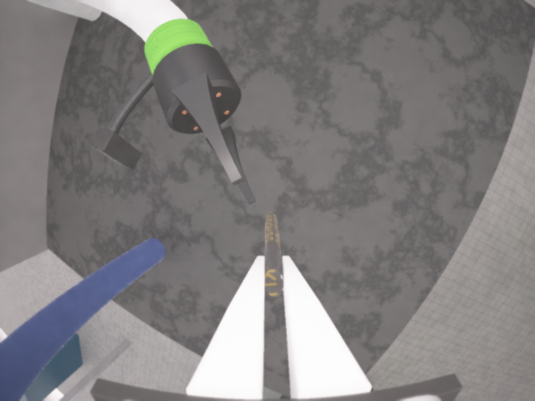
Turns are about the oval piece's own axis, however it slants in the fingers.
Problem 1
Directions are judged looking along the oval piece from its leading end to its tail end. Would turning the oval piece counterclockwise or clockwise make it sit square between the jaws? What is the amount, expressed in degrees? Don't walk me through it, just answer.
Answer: counterclockwise, 6°
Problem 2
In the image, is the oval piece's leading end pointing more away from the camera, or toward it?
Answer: away
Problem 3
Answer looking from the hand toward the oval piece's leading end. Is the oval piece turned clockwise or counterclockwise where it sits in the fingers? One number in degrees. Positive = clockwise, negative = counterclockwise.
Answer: -6
